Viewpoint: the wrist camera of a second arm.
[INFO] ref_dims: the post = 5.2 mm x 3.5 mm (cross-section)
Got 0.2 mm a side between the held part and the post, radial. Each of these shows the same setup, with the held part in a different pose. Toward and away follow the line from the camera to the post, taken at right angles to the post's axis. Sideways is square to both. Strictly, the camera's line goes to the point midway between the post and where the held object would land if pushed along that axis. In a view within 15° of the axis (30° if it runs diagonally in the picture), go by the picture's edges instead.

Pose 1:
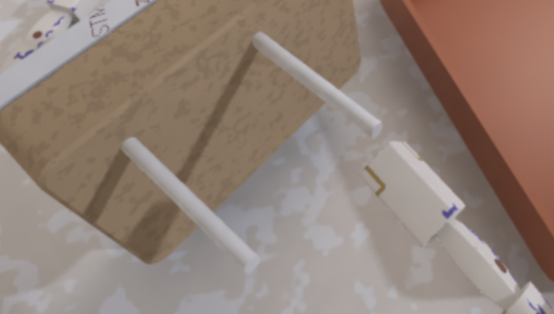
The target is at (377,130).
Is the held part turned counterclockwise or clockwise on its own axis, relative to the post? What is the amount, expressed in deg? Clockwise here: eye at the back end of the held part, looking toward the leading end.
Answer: 28° counterclockwise

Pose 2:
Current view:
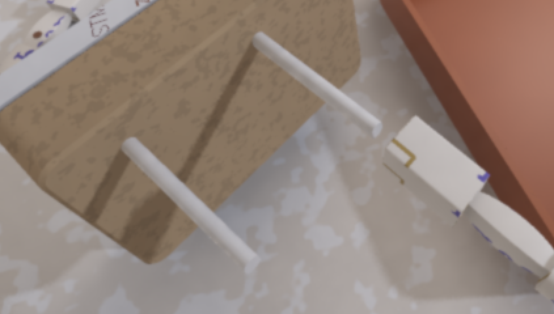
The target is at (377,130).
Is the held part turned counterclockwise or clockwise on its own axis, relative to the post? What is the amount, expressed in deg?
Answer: 1° clockwise

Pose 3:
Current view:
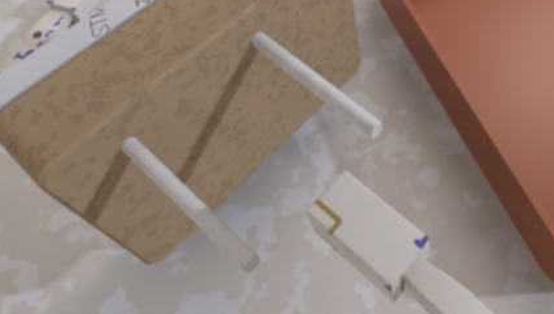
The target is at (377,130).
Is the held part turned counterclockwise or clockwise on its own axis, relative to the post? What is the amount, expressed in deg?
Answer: 0°
